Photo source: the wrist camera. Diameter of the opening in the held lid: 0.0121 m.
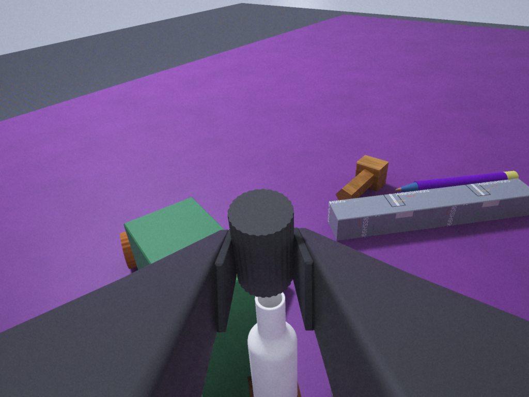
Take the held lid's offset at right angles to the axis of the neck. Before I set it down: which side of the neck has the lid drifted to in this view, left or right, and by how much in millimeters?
Left, 1.1 millimeters

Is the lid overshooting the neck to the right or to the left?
left

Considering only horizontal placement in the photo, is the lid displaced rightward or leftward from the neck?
It's displaced leftward.

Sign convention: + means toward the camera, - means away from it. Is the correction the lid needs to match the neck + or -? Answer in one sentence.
The correction is -.

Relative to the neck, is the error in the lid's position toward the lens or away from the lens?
Toward the lens

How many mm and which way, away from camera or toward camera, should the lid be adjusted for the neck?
9.4 mm away from the camera.

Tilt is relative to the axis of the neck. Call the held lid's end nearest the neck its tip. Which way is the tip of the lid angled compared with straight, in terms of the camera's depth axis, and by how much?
Away from the camera, 8°

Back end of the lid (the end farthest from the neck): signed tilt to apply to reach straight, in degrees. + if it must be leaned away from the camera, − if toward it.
8°
